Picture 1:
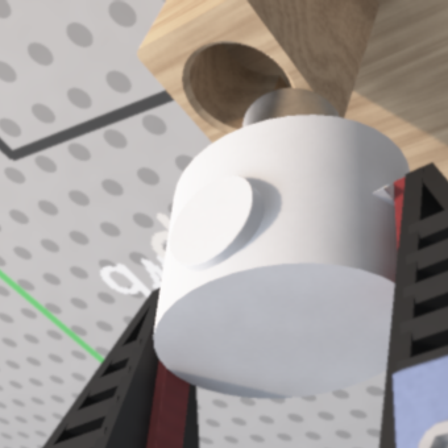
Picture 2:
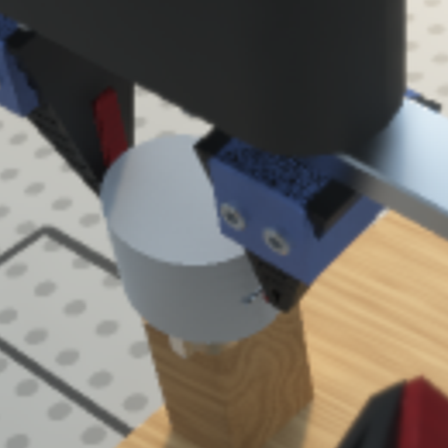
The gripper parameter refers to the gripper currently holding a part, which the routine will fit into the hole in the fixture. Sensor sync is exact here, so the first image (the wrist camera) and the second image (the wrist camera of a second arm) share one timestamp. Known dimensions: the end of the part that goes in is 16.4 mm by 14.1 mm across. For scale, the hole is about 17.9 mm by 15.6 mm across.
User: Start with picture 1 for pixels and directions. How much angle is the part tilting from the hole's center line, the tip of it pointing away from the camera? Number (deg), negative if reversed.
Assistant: 3.8

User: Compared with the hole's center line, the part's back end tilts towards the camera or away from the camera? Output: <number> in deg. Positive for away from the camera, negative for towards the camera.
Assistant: -3.8

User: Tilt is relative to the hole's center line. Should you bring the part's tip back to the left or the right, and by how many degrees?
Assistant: The right, 12.0°

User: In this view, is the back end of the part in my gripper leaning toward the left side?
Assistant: No
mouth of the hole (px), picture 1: (239, 93)
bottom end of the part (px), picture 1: (292, 125)
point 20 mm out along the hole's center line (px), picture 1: (196, 191)
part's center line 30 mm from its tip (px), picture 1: (285, 294)
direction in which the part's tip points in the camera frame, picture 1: [0.04, -0.82, 0.56]
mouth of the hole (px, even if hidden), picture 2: (219, 301)
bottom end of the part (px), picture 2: (212, 324)
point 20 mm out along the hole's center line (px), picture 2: (202, 220)
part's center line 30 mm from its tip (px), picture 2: (192, 222)
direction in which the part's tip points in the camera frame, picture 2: [-0.04, 0.49, 0.87]
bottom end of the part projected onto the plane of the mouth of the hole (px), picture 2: (214, 331)
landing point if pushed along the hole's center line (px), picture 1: (295, 116)

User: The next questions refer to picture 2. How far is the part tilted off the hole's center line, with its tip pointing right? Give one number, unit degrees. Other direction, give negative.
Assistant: -0.5
